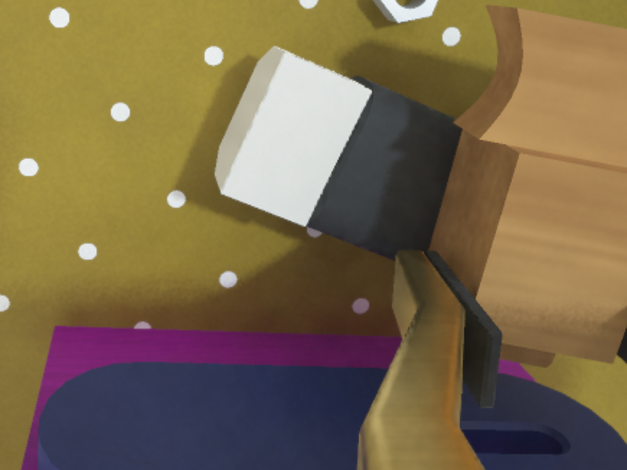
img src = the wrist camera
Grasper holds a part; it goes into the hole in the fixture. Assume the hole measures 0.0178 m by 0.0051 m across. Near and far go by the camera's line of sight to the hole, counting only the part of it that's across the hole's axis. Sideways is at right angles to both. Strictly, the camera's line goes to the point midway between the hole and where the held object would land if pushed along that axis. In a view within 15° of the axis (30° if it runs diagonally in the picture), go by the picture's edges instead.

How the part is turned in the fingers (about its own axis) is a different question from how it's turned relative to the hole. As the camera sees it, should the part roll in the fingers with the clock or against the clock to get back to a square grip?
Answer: against the clock
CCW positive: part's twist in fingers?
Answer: -2°
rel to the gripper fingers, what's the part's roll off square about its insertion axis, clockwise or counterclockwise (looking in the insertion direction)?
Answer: clockwise
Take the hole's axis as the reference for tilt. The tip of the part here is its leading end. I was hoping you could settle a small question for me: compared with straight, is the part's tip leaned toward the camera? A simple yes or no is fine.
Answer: Yes
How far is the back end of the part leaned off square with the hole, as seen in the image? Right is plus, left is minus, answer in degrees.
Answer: 5°
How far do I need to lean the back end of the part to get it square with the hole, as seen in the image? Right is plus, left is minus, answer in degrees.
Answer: -5°
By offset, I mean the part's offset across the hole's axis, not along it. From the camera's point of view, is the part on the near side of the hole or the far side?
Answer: The far side.
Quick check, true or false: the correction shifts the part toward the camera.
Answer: True
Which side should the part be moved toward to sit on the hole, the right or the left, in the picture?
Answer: right
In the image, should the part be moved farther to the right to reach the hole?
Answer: Yes
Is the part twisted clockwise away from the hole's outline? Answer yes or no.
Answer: Yes
